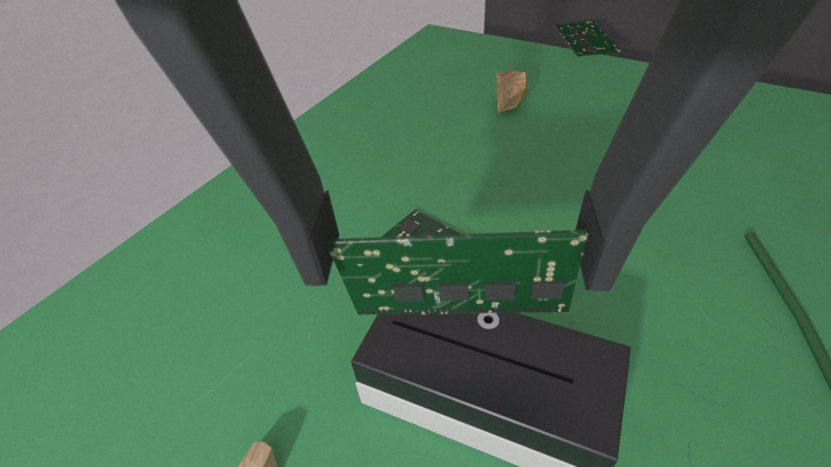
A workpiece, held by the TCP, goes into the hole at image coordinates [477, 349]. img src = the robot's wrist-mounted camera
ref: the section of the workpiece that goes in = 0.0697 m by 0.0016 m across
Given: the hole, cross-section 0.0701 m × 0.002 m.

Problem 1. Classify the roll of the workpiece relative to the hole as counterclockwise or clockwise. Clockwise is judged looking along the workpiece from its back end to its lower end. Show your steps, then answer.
Across its lower end, its midline runs from (362, 313) to (564, 310)
Matched to the hole, that would run from (371, 286) to (562, 341)
So it's rolled about 19° counterclockwise
So: Counterclockwise

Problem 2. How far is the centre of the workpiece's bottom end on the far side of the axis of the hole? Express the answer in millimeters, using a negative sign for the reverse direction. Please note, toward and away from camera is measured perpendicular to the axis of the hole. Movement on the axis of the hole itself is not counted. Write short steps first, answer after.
Lower end at (460, 311), hole at (477, 349)
Gap along the axis ≈ 26.5 mm
Pushed straight in, it lands at (459, 353)
Its miss has a component of 5.0 px towards the camera
Scale that way ≈ 2.37 px/mm
Offset = 5.0 / 2.37 = 2.1 mm
So: -2.1

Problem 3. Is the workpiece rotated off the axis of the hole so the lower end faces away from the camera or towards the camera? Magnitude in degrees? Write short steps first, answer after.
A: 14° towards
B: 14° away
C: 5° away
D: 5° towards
If it were straight, the workpiece would be seen about 35° from end-on
It's seen about 30° from end-on
Its back end leans 35 - 30 = 5° towards the camera, so its lower end points away from the camera
So: C
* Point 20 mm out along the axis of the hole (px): (479, 318)
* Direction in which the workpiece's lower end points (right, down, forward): [0.13, 0.64, 0.76]
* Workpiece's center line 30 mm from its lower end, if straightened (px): (461, 250)
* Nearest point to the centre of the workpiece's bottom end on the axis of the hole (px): (480, 307)
